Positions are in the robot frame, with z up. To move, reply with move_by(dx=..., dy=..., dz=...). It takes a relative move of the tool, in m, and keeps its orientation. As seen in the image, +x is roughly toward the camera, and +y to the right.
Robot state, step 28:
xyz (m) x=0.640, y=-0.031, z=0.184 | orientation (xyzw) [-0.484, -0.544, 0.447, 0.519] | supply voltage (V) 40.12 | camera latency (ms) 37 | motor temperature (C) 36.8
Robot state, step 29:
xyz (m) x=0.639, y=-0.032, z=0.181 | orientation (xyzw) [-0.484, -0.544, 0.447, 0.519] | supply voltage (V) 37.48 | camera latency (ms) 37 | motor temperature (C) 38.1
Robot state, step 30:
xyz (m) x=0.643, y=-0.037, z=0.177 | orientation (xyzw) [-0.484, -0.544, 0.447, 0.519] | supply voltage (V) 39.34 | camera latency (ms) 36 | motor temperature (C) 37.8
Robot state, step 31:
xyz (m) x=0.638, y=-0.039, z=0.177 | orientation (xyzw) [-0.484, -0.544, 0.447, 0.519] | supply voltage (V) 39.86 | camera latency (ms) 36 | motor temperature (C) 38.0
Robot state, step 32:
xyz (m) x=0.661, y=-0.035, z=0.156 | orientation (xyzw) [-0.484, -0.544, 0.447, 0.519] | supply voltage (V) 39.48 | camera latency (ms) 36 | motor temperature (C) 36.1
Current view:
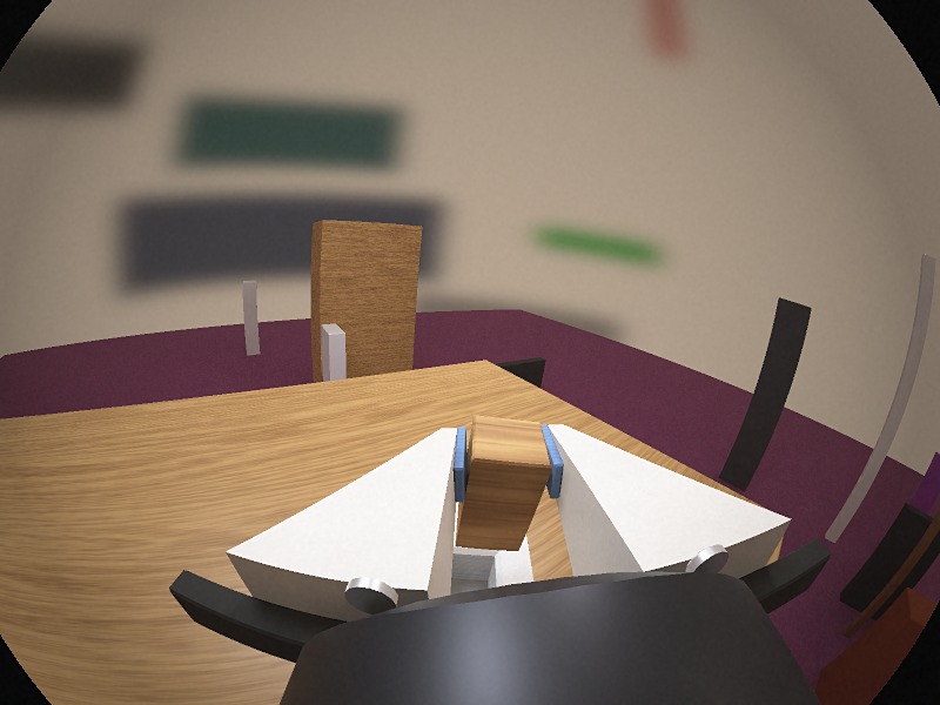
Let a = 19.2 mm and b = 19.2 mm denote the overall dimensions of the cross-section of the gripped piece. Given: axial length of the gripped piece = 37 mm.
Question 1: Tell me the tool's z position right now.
0.156

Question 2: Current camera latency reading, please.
36 ms

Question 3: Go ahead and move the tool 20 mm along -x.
move_by(dx=-0.020, dy=0.000, dz=0.000)

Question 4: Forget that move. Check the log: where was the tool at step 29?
x=0.639, y=-0.032, z=0.181

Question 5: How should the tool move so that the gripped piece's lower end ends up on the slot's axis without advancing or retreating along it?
move_by(dx=0.000, dy=-0.002, dz=0.000)
